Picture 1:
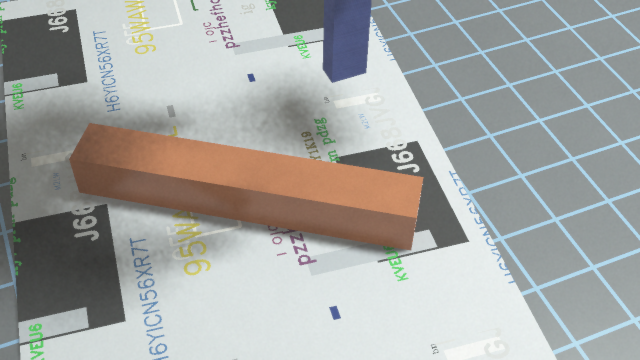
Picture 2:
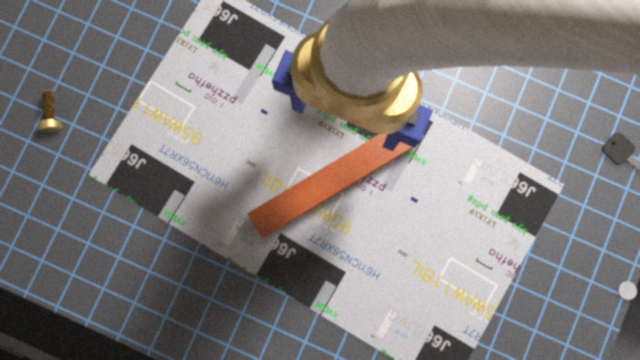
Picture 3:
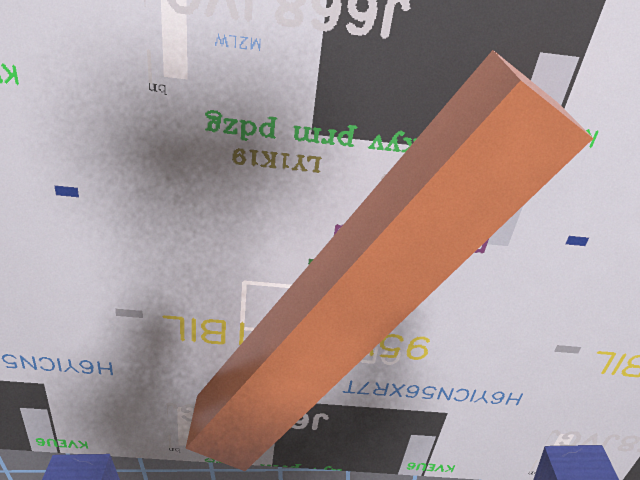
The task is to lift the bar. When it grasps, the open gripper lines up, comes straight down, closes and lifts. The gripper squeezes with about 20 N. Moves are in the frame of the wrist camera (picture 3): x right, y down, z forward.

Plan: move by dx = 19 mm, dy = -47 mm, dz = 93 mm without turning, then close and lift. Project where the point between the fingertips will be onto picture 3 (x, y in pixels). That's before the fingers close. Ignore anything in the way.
[379, 230]

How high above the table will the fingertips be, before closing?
7 mm

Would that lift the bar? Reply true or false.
true
